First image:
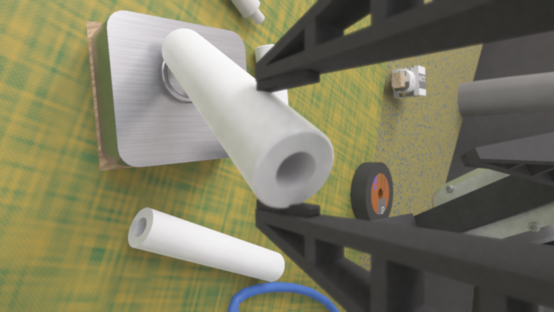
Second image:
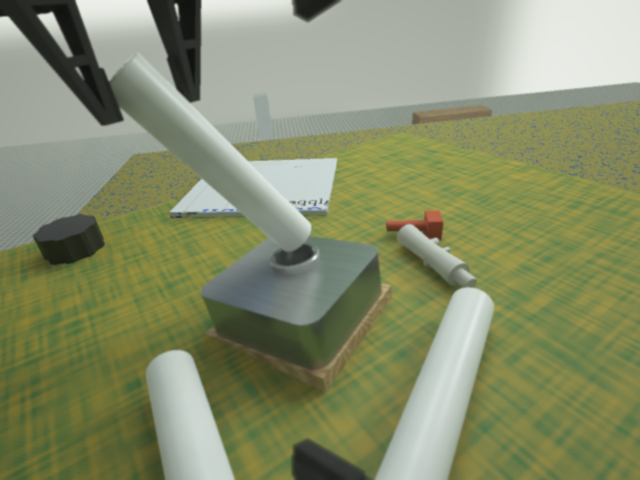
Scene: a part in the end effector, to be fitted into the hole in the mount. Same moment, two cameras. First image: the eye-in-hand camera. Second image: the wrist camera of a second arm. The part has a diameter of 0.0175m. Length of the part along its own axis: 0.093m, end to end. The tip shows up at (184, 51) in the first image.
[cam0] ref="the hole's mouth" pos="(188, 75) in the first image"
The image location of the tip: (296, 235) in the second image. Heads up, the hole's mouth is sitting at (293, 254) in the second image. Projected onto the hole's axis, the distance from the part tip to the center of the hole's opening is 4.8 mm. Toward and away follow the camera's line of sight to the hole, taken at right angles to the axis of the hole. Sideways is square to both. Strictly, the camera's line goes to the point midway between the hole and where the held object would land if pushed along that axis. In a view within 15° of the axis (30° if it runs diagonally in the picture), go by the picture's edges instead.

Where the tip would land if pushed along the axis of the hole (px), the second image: (298, 244)
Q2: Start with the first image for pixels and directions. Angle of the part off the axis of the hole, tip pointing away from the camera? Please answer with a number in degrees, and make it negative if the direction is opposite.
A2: 24.9
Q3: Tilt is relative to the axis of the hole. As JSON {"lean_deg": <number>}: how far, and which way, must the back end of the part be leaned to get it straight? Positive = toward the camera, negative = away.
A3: {"lean_deg": -24.9}
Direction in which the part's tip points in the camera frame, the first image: [-0.44, -0.47, 0.76]
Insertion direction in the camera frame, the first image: [-0.67, 0.00, 0.74]
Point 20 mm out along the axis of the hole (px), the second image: (284, 214)
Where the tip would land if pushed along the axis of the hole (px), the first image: (179, 54)
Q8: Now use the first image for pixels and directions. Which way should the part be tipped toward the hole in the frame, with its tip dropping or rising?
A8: dropping
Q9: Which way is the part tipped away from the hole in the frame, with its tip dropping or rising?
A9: rising
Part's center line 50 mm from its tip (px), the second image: (217, 162)
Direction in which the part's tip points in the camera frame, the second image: [0.58, 0.56, 0.59]
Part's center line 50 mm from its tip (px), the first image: (224, 94)
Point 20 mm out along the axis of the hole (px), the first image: (214, 65)
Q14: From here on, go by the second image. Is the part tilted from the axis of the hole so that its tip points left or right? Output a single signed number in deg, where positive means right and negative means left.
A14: 28.4
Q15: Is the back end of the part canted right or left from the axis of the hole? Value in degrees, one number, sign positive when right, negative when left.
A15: -28.4
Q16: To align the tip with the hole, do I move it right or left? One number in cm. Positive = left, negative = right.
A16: 0.29
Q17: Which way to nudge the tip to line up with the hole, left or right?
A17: Left
